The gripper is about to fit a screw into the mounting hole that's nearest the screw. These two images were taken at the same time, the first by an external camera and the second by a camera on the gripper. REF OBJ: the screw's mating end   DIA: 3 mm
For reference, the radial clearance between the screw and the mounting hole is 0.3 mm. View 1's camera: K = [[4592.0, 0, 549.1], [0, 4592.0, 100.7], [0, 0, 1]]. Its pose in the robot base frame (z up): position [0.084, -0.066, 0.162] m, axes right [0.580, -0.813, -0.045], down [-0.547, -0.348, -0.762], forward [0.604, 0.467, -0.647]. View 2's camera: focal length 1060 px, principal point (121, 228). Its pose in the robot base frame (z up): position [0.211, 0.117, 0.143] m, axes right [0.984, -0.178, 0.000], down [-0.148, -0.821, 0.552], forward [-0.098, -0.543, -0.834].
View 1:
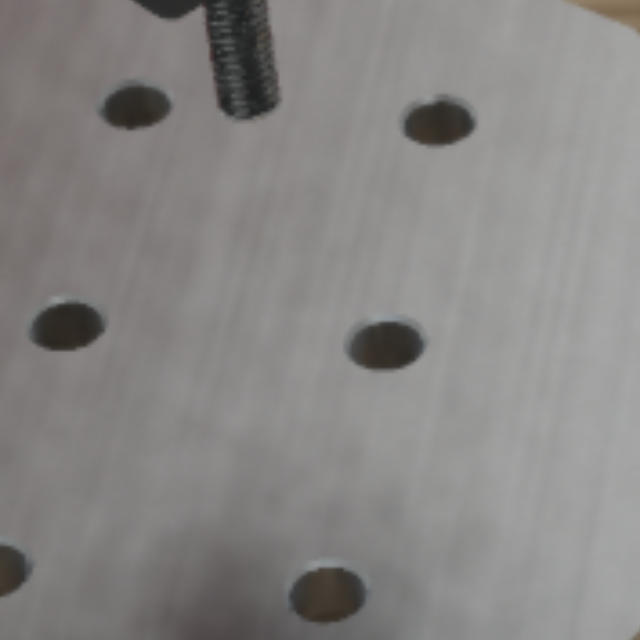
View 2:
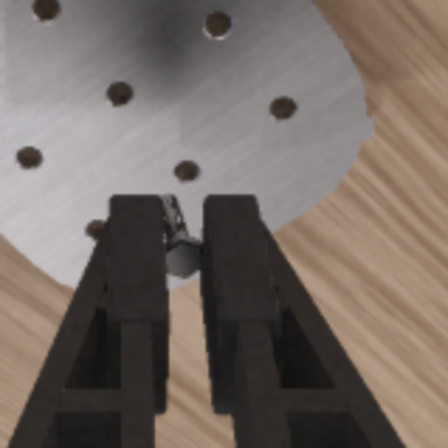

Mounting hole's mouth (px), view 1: (386, 342)
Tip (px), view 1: (249, 106)
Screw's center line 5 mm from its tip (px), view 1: (236, 13)
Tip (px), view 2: (167, 203)
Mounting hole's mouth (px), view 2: (187, 172)
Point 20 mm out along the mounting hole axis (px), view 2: (195, 251)
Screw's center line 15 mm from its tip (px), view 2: (182, 255)
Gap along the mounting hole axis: 0.015 m
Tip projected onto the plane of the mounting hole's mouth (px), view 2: (163, 147)
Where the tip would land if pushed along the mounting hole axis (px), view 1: (276, 338)

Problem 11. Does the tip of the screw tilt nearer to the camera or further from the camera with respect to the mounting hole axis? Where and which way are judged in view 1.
Nearer

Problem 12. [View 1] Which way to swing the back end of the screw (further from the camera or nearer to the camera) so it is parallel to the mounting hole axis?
Nearer

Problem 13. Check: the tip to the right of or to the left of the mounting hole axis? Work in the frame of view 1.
Left

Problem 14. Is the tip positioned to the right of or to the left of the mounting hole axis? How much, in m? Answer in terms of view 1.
Left, 0.005 m

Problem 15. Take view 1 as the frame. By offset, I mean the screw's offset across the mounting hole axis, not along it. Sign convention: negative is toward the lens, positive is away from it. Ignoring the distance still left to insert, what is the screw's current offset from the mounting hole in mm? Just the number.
1

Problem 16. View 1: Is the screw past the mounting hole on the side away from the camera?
Yes

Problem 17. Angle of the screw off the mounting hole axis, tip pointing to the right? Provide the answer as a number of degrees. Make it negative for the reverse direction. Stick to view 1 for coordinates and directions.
2

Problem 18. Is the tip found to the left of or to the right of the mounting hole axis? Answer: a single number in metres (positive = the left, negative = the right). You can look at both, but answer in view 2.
0.003

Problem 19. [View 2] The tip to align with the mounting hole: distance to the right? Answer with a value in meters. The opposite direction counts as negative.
0.003
